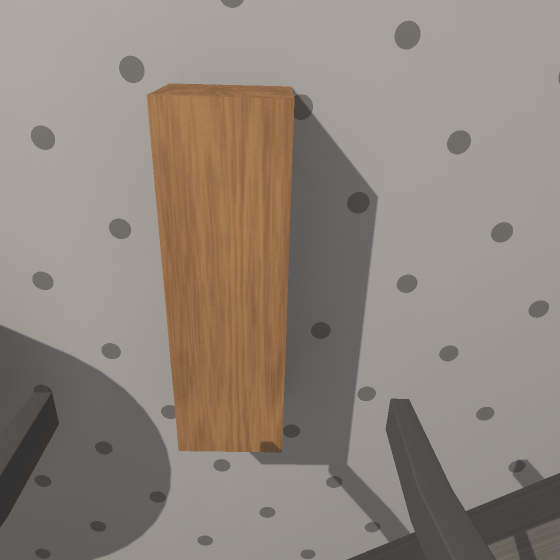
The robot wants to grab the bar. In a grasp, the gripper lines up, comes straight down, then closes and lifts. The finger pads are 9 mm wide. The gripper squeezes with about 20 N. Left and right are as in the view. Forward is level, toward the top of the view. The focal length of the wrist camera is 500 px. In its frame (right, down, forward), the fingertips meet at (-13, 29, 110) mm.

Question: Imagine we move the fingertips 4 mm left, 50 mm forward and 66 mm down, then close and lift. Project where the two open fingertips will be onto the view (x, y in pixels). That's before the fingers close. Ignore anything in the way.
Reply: (96, 122) and (345, 128)

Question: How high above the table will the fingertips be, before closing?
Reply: 11 mm

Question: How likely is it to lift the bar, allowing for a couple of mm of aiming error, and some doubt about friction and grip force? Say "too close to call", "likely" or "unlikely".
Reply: likely
